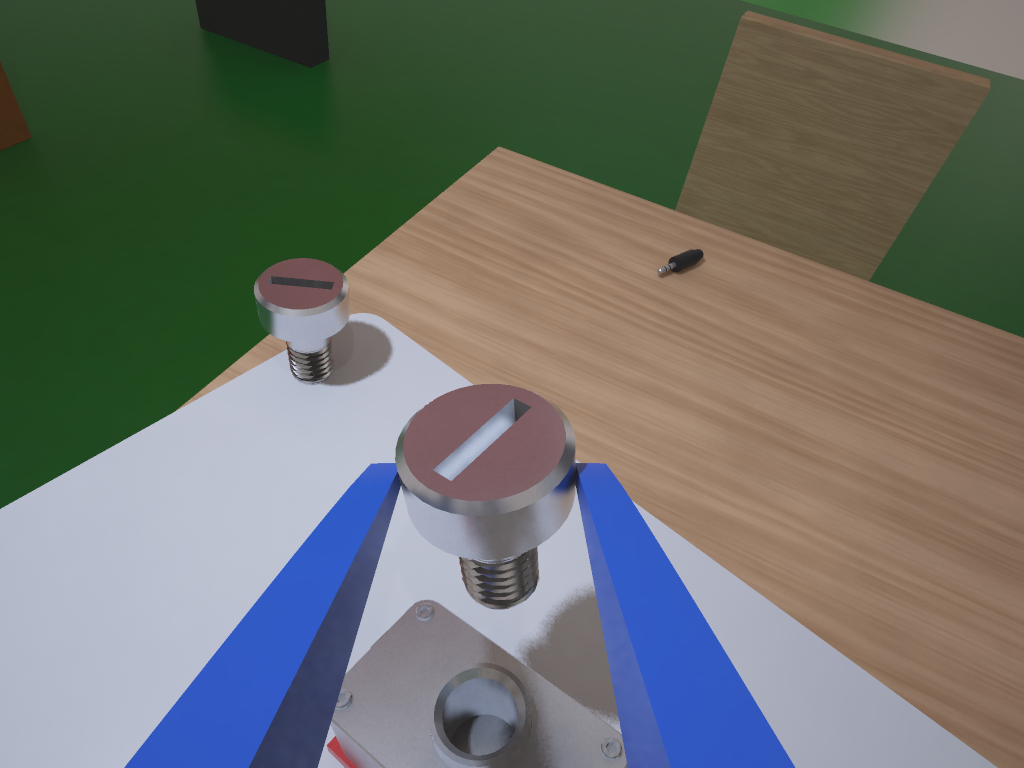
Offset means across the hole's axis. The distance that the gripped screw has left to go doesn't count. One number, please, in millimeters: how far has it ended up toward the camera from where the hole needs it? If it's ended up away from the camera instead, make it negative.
-20 mm
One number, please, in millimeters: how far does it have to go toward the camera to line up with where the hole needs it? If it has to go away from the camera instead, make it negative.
+20 mm
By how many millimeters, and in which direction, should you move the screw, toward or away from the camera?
20 mm toward the camera
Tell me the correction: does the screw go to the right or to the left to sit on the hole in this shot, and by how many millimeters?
To the left, 8 millimeters
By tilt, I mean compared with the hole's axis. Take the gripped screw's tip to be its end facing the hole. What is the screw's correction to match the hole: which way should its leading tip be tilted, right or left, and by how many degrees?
Left, 2 degrees
